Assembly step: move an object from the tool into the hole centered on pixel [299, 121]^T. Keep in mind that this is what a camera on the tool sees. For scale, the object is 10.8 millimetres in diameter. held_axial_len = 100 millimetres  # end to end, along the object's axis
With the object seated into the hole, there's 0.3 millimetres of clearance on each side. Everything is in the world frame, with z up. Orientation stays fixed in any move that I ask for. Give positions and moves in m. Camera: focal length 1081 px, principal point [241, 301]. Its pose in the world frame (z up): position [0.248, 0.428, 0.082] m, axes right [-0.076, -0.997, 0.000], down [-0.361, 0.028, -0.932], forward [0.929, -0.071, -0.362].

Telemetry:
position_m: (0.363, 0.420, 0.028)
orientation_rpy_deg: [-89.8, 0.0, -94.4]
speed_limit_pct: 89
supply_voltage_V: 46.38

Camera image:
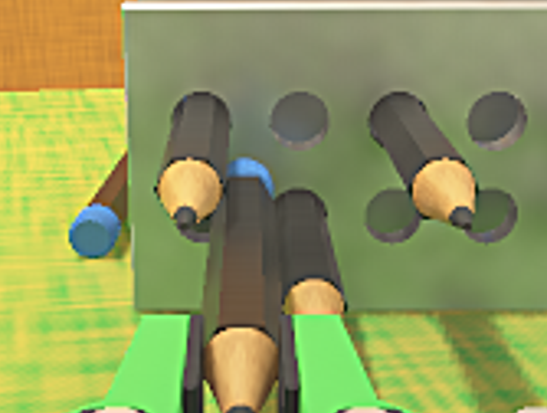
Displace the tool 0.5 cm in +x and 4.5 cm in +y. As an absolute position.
(0.368, 0.465, 0.028)
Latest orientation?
[-89.8, 0.0, -94.4]
